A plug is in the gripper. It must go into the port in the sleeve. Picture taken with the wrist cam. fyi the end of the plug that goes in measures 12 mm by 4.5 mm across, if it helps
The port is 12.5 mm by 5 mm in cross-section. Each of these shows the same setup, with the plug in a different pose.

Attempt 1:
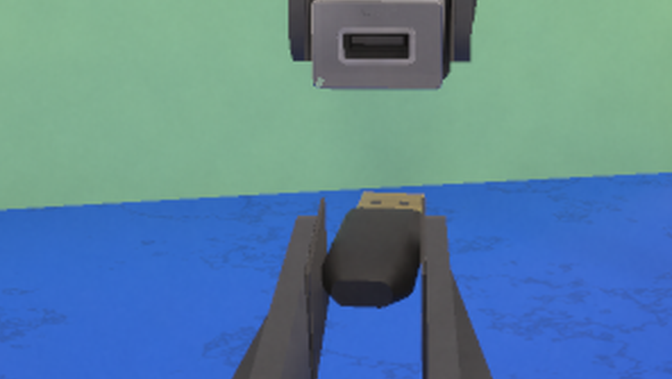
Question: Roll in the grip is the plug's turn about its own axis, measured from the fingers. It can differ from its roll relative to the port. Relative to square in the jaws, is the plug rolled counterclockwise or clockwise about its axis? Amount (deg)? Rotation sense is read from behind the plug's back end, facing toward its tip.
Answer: 0 deg

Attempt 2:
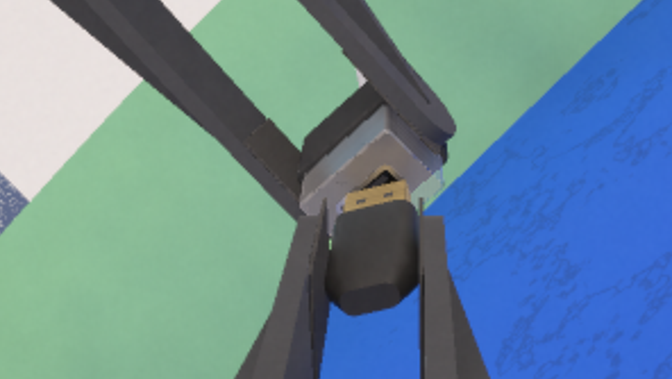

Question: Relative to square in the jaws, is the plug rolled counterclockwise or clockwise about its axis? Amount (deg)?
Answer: Counterclockwise, 15 deg

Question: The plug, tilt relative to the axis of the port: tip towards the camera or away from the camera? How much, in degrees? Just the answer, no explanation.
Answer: Away, 4 deg

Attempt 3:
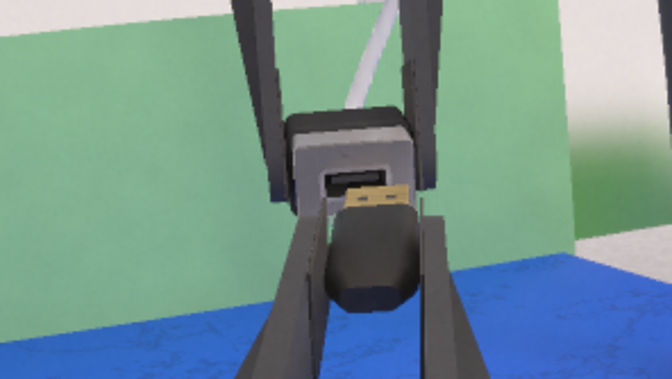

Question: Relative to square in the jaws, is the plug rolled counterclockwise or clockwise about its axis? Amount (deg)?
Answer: Counterclockwise, 4 deg

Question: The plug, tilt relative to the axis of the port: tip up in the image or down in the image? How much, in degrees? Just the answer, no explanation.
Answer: Up, 8 deg

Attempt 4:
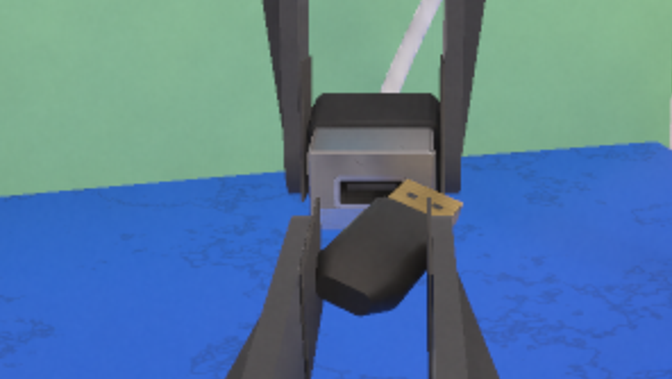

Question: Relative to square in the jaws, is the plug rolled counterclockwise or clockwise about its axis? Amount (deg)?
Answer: Clockwise, 16 deg

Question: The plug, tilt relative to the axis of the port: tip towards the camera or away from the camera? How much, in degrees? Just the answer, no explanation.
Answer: Away, 1 deg
